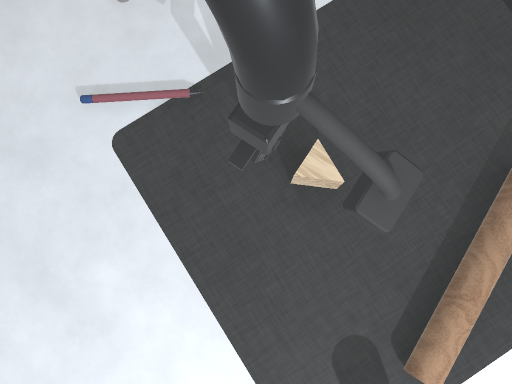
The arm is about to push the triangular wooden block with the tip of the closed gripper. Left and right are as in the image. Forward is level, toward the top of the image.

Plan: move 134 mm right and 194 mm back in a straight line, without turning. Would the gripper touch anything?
Yes.
